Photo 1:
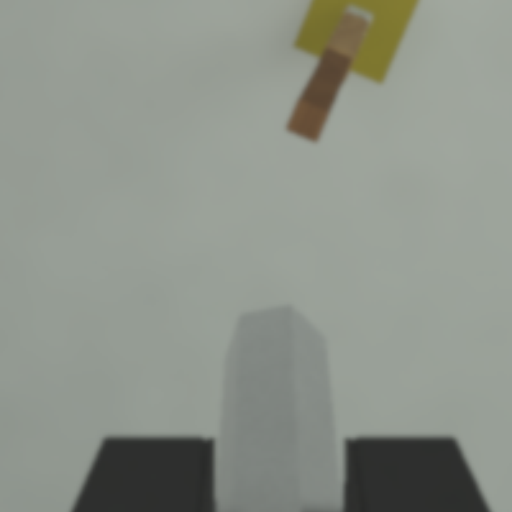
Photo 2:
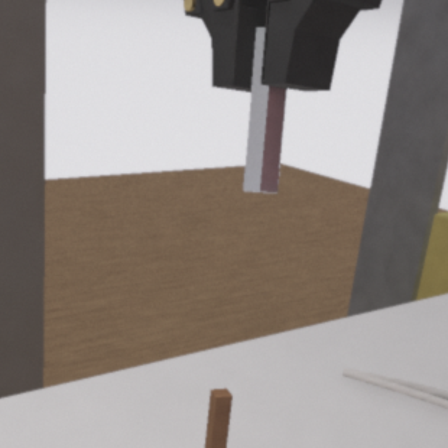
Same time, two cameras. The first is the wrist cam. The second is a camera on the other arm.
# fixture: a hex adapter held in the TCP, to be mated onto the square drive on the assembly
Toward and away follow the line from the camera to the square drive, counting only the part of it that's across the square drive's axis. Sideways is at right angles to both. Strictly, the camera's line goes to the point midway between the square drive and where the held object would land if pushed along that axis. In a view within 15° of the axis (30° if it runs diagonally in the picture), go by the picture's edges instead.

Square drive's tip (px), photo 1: [307, 121]
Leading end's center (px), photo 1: [275, 346]
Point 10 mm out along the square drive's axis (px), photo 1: [300, 135]
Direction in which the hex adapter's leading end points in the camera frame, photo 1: [0.00, -0.31, 0.95]
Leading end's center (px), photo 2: [260, 192]
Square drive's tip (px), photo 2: [221, 392]
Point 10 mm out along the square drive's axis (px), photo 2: [224, 366]
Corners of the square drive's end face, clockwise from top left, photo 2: [210, 389], [226, 388], [233, 396], [216, 397]
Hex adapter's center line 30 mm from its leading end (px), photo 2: [269, 95]
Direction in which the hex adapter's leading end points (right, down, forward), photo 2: [-0.06, 0.97, 0.25]
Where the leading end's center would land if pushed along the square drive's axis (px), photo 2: [237, 381]
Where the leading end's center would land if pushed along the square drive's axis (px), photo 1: [329, 183]
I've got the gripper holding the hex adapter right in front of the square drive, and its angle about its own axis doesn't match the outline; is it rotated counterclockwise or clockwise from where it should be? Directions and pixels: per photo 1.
It's rotated 4° counterclockwise from where it should be.
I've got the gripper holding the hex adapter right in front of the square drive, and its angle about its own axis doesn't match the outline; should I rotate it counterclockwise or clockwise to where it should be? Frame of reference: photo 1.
Rotate it 4° clockwise.
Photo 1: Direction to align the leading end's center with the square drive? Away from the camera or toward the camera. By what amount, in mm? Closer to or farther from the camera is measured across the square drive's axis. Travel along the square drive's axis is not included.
Toward, 9 mm
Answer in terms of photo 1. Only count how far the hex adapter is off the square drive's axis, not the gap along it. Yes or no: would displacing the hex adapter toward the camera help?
Yes
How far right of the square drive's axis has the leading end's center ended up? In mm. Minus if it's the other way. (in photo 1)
8
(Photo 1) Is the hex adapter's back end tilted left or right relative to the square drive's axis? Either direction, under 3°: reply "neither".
Right
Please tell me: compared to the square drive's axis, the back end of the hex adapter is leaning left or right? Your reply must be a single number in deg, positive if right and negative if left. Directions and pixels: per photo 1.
10
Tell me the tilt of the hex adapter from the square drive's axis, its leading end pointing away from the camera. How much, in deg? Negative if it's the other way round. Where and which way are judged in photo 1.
-3
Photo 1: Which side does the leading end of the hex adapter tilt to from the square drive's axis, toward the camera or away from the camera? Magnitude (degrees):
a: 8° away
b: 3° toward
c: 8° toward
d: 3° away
b
